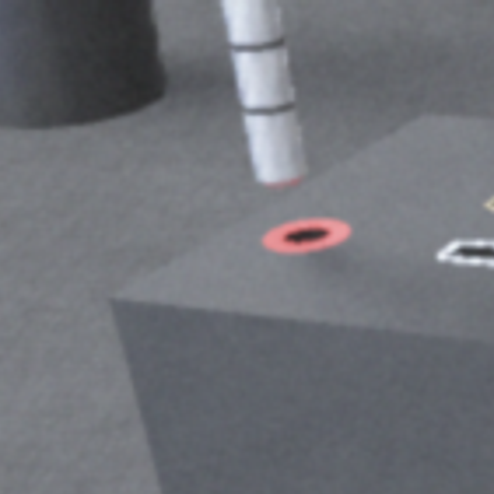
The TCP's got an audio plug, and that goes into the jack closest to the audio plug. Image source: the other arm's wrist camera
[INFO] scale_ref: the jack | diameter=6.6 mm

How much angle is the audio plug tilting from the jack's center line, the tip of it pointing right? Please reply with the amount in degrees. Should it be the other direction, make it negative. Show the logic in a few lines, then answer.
Tip at [282, 182]
20 mm back along its center line: [252, 16]
If it were straight, that would be at [248, 18]
The difference has a component of 4.2 px right
At about 8.35 px/mm, that's 4.2 / 8.35 = 0.5 mm
Its tail end leans asin(0.5 / 20) = 1° that way, so its tip points left
Answer: -1

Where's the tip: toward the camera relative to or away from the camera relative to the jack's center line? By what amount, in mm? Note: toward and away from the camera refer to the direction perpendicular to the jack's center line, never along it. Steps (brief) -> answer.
Tip at [282, 182], jack at [307, 235]
Gap along the axis ≈ 7.8 mm
Pushed straight in, it lands at [295, 241]
Its miss has a component of 4.3 px toward the camera
Scale that way ≈ 2.55 px/mm
Offset = 4.3 / 2.55 = 1.7 mm
Answer: 1.7 mm toward

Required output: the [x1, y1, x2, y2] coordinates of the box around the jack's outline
[281, 226, 332, 244]

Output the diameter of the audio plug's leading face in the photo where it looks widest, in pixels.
35

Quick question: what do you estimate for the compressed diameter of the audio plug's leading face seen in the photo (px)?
9

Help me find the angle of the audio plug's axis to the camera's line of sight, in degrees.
76
